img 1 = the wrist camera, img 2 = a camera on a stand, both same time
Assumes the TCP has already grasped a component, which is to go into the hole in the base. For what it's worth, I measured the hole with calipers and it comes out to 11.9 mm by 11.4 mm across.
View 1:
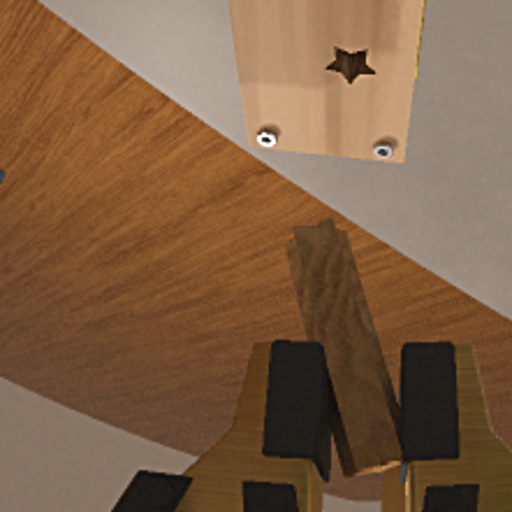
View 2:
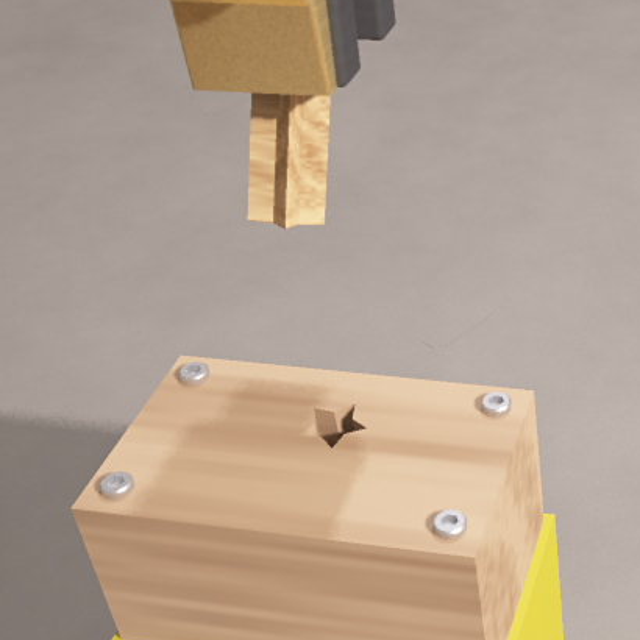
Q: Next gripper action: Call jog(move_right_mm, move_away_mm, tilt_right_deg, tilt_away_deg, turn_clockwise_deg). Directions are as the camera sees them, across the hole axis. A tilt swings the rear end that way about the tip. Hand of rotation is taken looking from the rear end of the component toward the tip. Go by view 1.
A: jog(1.3, 0.0, -21, -2, 3)

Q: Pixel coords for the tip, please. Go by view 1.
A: (314, 233)

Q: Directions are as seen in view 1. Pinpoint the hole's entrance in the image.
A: (350, 64)

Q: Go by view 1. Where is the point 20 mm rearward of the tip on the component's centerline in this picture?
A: (342, 338)

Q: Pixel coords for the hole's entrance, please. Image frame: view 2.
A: (333, 424)

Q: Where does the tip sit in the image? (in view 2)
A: (286, 220)

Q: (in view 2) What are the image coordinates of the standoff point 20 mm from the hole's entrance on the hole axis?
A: (315, 334)

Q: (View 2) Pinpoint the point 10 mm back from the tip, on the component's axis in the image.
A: (289, 156)

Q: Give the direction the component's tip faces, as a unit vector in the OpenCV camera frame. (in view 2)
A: [-0.11, 0.95, 0.28]

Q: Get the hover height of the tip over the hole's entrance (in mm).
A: 43.2 mm

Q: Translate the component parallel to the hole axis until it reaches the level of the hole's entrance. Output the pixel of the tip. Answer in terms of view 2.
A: (329, 429)

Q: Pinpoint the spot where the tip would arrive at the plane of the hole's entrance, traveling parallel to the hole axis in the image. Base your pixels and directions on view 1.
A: (344, 63)
